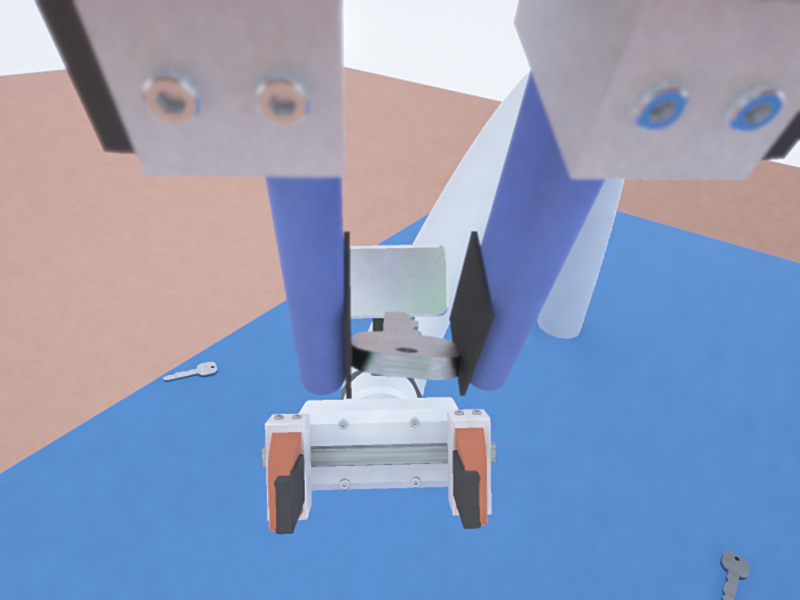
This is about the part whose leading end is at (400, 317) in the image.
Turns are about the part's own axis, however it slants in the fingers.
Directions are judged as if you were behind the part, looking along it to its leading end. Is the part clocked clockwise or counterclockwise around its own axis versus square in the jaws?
clockwise
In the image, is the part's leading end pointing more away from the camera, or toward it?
away
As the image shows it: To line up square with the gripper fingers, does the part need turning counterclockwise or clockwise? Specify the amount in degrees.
counterclockwise, 6°
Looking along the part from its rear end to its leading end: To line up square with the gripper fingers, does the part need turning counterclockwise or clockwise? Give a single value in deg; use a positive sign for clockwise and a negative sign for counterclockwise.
-6
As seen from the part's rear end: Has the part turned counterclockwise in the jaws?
no
